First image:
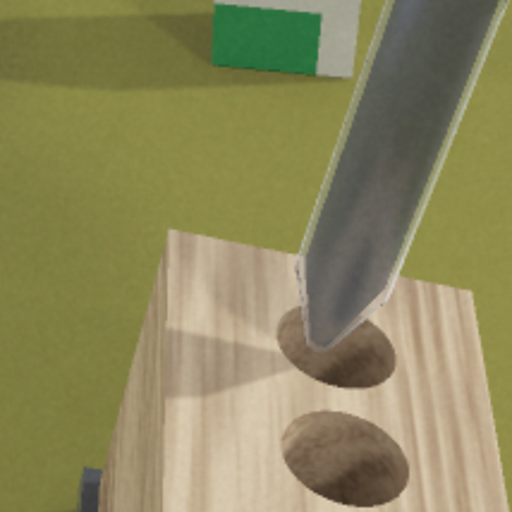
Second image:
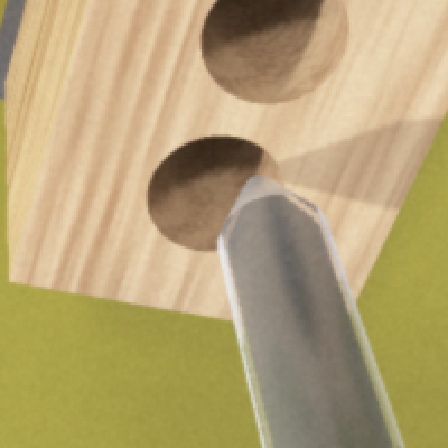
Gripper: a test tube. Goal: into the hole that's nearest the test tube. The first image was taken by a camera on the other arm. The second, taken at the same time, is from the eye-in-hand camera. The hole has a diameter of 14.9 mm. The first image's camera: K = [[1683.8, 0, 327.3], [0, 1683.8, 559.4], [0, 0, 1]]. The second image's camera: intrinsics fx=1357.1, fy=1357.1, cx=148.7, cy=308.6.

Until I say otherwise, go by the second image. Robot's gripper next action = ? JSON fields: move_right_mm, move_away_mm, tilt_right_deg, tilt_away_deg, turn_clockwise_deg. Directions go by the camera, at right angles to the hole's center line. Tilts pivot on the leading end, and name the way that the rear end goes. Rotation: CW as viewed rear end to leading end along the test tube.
{"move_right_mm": -4.6, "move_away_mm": 1.5, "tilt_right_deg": 0, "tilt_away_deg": 0, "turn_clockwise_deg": 0}
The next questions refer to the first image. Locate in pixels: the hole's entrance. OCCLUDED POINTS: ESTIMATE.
(336, 345)
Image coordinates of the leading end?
(318, 344)
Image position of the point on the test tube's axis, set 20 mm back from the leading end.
(370, 206)
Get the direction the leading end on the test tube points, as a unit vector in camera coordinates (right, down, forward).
[-0.28, 0.66, 0.70]
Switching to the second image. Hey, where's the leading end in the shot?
(258, 186)
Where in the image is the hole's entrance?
(215, 195)
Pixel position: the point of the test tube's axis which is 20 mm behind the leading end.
(291, 302)
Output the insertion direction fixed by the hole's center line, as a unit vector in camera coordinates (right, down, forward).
[-0.09, -0.62, 0.78]
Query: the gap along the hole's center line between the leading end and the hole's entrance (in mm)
2.6
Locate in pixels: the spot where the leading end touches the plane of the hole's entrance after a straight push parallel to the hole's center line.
(254, 172)
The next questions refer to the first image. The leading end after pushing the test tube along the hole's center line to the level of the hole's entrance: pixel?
(312, 361)
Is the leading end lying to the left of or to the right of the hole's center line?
left
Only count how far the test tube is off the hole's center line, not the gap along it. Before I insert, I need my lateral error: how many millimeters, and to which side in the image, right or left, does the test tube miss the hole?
2.0 mm, left
